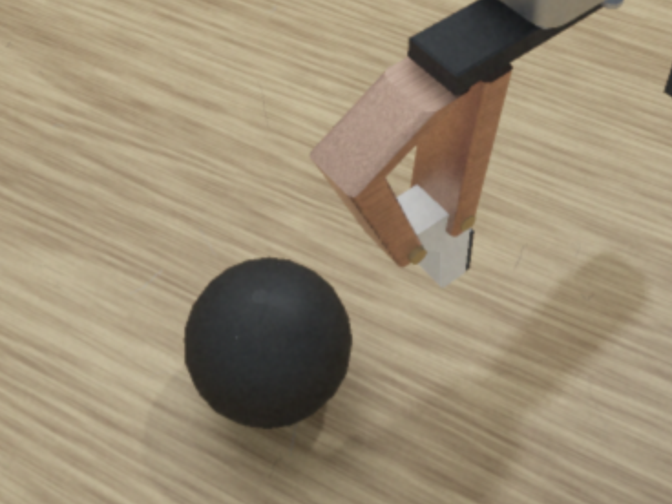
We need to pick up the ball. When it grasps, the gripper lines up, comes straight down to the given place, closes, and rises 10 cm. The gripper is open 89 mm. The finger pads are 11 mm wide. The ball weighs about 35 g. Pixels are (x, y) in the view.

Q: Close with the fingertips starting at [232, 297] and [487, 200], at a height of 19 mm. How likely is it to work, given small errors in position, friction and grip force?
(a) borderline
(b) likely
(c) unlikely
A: c
